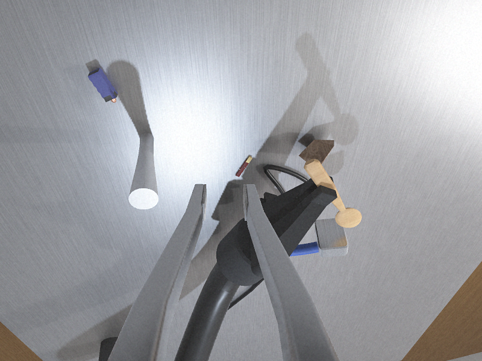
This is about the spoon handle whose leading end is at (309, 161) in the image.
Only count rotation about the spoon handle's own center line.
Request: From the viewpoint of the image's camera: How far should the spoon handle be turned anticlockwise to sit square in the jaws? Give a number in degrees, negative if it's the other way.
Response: -7
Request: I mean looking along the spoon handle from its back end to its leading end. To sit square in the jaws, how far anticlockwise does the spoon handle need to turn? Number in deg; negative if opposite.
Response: +7
